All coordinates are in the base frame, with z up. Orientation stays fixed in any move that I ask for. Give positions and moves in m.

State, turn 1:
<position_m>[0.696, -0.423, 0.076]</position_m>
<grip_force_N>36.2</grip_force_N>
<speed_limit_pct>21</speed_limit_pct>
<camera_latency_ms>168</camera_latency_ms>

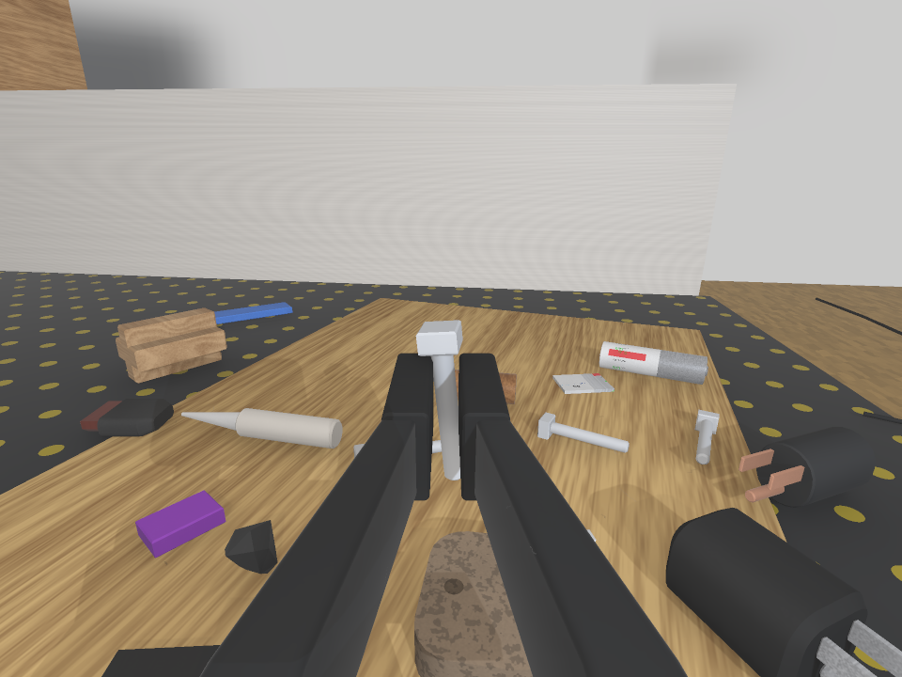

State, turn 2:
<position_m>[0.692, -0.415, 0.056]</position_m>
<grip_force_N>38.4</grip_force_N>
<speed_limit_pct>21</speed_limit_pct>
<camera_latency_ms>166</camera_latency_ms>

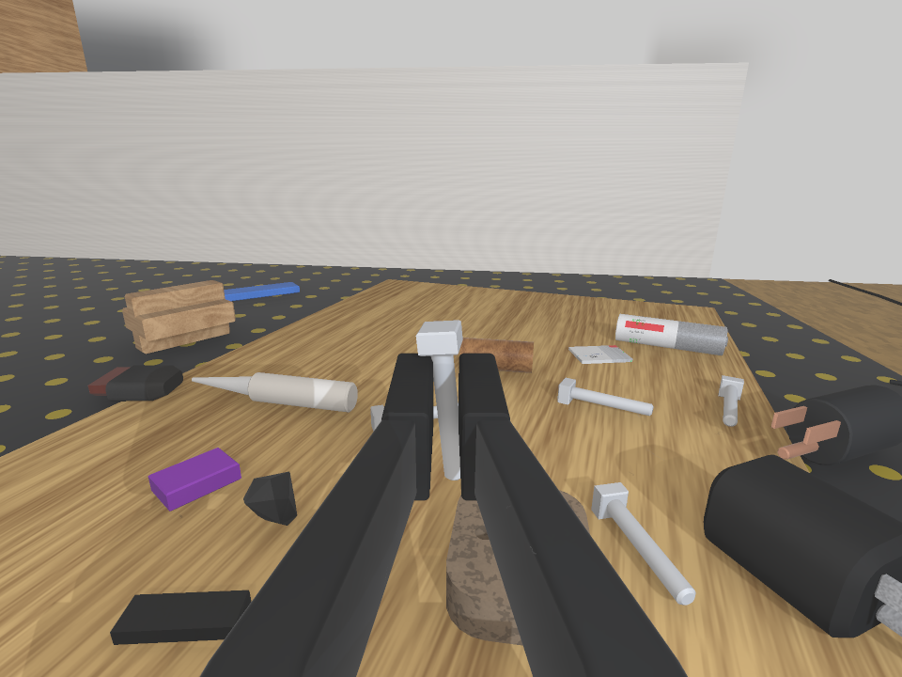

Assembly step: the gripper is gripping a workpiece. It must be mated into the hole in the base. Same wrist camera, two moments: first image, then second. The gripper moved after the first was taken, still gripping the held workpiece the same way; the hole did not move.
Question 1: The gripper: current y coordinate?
-0.415 m
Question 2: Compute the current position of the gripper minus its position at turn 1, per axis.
[-0.004, 0.008, -0.020]
